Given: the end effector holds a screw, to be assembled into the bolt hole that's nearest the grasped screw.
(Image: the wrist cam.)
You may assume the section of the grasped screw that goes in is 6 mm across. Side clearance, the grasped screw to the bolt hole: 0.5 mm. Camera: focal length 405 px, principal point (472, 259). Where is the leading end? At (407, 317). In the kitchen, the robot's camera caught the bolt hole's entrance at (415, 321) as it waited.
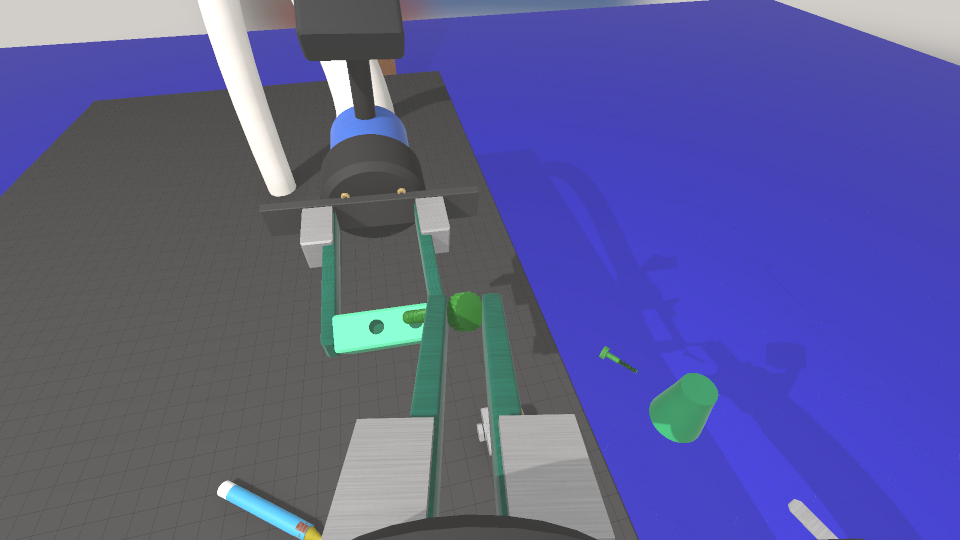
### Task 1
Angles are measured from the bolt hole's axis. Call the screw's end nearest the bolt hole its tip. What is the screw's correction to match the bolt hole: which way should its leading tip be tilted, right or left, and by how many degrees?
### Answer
Right, 33 degrees
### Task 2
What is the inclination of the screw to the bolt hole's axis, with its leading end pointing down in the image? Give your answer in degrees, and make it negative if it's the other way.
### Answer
-1
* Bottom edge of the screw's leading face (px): (407, 324)
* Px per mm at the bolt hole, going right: 2.1
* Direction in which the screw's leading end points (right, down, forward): [-0.66, 0.16, 0.73]
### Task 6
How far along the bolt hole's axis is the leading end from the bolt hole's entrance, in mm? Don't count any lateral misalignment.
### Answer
Unclear from nearly end-on: about 10 to 30 mm. A side view would settle it.
